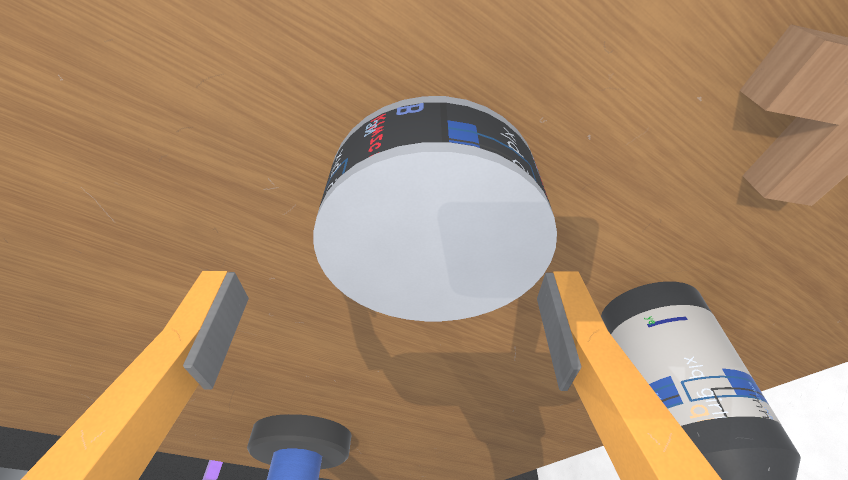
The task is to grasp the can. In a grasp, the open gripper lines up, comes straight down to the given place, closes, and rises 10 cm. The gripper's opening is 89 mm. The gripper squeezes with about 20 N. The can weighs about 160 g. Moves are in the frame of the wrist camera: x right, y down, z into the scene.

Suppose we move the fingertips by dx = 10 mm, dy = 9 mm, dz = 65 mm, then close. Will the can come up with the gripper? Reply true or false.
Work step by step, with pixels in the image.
Open fingertips: (329, 288) and (520, 288)
Their height above the table: 17 mm
Way in: clear.
The fingers overlap it by 18 mm from their tips.
They meet a corner or a slope.
That's too steep for friction to hold.
Answer: false

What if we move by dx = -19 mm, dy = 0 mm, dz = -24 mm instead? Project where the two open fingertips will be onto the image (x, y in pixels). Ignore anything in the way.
(112, 296) and (488, 297)
